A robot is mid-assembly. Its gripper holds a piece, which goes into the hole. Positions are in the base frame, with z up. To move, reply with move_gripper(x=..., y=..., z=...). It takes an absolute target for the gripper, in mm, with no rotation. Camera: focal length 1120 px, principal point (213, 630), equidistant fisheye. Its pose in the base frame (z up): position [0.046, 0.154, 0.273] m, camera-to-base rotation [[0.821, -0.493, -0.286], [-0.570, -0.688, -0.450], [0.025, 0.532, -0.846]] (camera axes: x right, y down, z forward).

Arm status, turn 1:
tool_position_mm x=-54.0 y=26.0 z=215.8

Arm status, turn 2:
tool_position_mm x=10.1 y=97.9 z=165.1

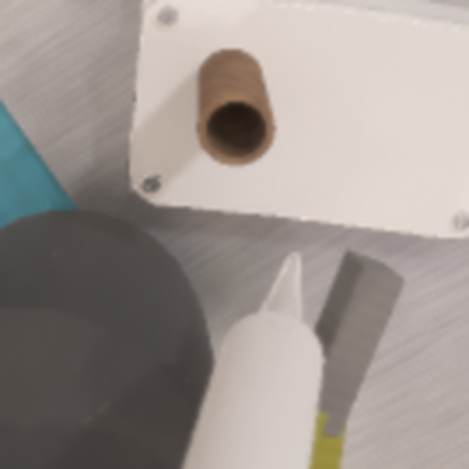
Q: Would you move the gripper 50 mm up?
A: move_gripper(x=10.1, y=97.9, z=215.1)

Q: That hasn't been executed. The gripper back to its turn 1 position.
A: move_gripper(x=-54.0, y=26.0, z=215.8)

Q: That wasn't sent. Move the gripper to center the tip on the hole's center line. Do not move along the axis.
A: move_gripper(x=14.5, y=124.0, z=168.4)
